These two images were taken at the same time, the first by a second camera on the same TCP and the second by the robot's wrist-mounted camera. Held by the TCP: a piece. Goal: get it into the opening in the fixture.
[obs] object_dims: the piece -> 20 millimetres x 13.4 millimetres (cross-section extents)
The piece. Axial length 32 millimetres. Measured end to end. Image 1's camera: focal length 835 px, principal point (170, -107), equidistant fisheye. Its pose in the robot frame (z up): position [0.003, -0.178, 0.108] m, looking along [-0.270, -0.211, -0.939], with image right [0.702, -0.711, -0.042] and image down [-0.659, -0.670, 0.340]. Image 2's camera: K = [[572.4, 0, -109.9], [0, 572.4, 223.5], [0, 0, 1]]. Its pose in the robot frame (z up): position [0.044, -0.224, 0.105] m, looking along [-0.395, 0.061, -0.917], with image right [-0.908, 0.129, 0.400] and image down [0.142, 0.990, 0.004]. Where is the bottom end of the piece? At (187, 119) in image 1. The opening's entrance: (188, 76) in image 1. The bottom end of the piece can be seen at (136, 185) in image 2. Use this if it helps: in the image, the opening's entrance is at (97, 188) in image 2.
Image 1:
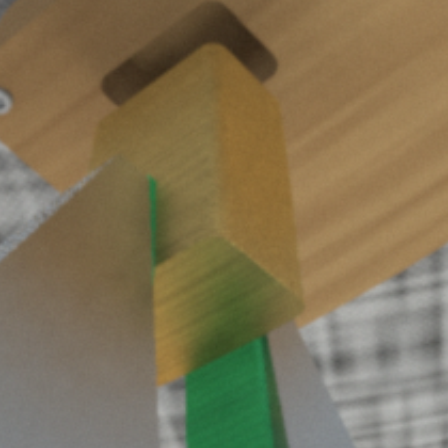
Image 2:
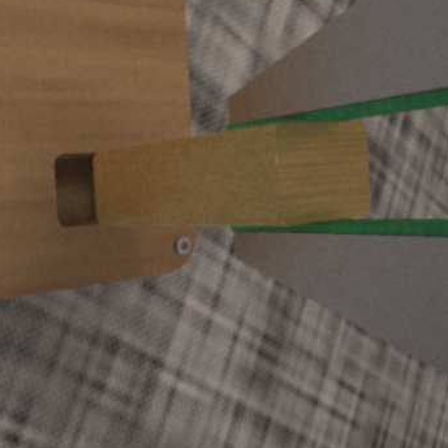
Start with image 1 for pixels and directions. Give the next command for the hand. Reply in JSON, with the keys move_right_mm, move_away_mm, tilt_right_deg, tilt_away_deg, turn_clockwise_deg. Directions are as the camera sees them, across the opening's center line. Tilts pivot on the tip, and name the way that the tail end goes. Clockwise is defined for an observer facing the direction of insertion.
{"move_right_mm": -0.1, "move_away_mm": 0.2, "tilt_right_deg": 0, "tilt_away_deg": 0, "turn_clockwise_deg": 0}
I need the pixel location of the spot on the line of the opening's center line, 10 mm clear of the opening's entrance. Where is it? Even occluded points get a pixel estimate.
(186, 120)
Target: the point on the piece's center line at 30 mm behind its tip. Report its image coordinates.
(179, 306)
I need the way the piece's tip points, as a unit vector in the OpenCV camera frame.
[0.04, -0.34, 0.94]
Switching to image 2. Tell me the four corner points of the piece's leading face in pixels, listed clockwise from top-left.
(92, 151), (173, 148), (177, 218), (97, 226)
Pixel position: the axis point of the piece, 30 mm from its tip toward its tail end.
(311, 172)
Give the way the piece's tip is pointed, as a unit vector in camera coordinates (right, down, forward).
[-0.40, 0.00, 0.92]
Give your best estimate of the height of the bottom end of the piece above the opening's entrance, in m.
0.010 m
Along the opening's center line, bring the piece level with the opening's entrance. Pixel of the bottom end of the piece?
(96, 188)
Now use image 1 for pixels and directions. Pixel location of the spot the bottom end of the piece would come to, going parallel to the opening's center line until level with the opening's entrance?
(189, 75)
